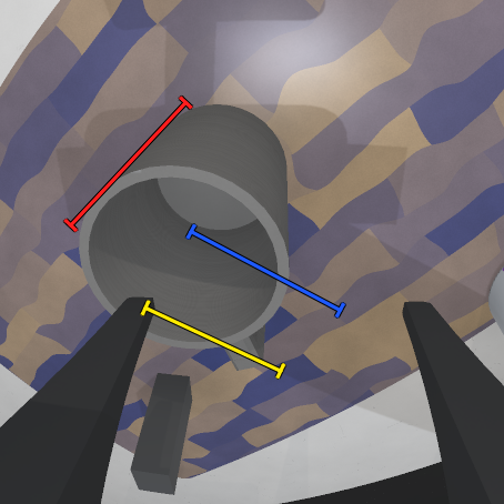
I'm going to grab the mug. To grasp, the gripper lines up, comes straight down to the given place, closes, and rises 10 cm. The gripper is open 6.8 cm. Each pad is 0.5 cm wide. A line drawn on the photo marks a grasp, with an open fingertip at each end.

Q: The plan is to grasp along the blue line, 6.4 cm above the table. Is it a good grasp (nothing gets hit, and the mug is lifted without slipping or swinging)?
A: Yes
